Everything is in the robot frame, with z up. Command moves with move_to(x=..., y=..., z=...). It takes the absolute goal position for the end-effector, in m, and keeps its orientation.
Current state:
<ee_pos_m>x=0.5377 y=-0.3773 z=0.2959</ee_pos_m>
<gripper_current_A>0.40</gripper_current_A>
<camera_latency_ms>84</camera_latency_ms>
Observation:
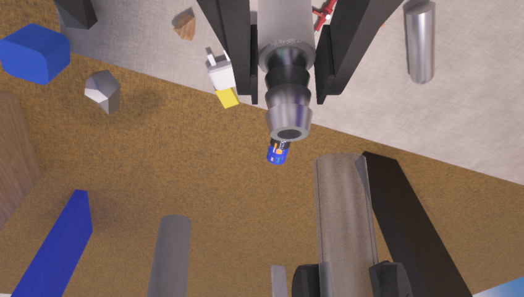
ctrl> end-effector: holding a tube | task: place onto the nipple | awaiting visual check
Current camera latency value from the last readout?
84 ms
